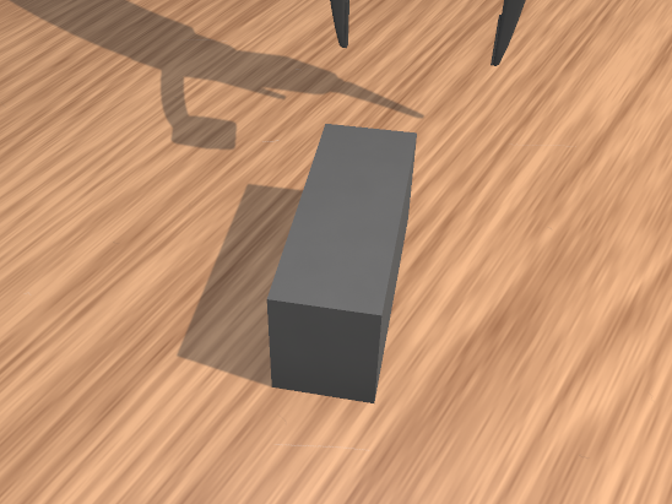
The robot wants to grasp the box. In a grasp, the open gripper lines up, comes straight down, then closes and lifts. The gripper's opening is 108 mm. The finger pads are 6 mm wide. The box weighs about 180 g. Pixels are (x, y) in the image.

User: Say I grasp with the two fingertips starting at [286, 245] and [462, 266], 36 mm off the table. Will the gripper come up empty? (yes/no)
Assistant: no
